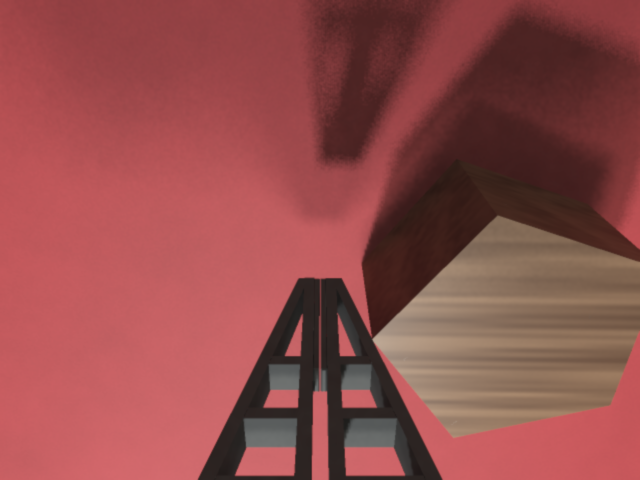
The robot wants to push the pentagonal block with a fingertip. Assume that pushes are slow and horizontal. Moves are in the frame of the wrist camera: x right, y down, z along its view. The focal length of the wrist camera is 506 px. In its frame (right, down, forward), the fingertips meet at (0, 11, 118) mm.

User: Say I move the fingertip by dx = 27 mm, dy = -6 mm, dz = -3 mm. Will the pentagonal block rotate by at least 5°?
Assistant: Yes.

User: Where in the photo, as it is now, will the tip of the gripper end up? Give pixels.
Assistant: (438, 263)

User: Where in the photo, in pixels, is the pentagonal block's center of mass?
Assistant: (494, 298)

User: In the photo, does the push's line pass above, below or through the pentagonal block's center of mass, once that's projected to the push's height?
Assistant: Above it
